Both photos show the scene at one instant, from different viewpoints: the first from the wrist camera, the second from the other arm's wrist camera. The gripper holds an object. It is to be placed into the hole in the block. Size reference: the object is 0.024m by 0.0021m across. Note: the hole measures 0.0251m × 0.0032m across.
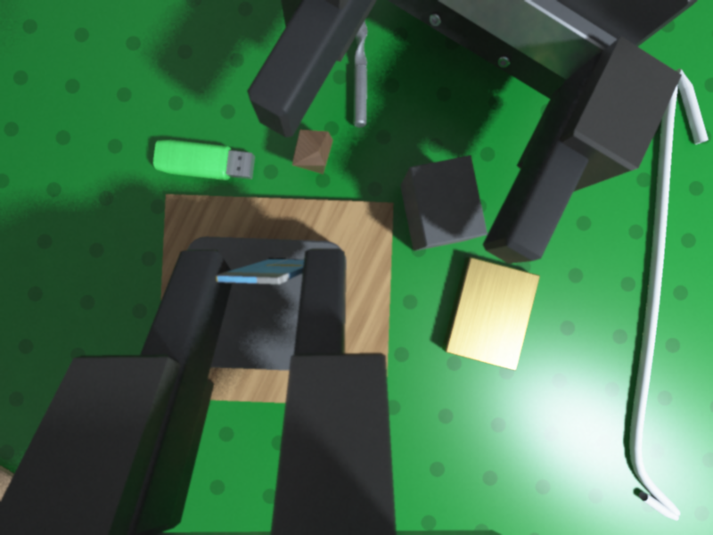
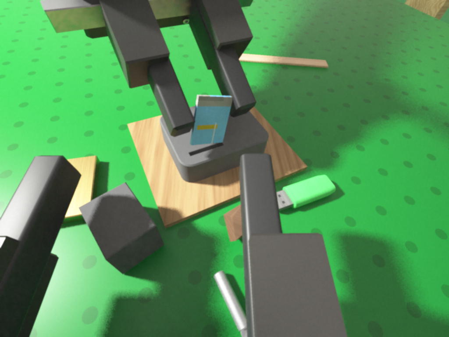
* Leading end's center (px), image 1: [294, 262]
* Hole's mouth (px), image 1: [297, 262]
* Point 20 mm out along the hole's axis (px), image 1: [286, 260]
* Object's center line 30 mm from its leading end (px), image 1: [249, 278]
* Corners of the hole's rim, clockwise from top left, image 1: [268, 257], [326, 259], [325, 267], [268, 265]
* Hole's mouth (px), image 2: [206, 148]
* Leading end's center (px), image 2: [206, 143]
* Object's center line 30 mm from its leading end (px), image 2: [215, 99]
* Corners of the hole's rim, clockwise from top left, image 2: [188, 152], [222, 141], [224, 144], [190, 155]
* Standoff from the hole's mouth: 5.4 mm
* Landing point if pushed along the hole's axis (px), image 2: [206, 148]
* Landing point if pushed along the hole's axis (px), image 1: [297, 262]

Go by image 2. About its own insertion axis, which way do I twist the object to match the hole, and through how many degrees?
Clockwise, through 3 degrees.

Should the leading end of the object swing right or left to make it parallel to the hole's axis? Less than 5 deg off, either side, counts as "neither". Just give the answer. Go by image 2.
Right

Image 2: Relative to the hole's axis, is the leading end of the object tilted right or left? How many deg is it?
Left, 10 deg

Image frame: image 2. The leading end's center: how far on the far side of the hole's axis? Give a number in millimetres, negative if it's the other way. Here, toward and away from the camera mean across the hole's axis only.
0.0

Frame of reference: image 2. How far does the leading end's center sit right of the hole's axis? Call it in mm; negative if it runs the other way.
0.0

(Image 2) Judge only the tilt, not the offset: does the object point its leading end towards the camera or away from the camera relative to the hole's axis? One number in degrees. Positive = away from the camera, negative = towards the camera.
-19
